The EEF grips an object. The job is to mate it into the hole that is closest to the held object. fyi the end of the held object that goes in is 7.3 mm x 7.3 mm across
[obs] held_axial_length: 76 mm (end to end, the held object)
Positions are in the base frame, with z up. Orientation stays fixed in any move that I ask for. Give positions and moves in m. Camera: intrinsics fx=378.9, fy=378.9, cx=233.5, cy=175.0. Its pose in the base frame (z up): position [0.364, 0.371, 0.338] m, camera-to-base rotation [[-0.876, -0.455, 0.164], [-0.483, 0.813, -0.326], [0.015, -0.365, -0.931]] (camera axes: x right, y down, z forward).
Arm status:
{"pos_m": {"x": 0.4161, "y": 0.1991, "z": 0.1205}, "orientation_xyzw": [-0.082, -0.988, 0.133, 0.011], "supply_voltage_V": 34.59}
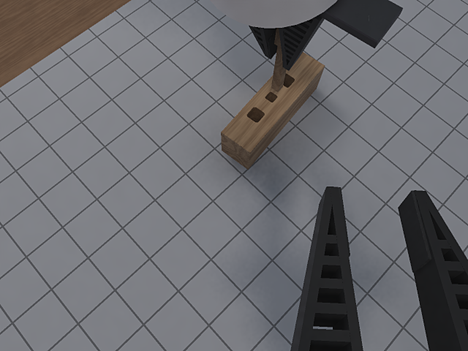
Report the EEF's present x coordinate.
0.4161
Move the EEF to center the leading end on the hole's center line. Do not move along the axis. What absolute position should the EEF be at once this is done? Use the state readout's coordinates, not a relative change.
{"x": 0.4188, "y": 0.2003, "z": 0.1205}
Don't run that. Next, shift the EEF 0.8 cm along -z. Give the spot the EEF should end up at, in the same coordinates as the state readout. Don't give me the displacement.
{"x": 0.4161, "y": 0.1991, "z": 0.1125}
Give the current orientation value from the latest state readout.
[-0.082, -0.988, 0.133, 0.011]
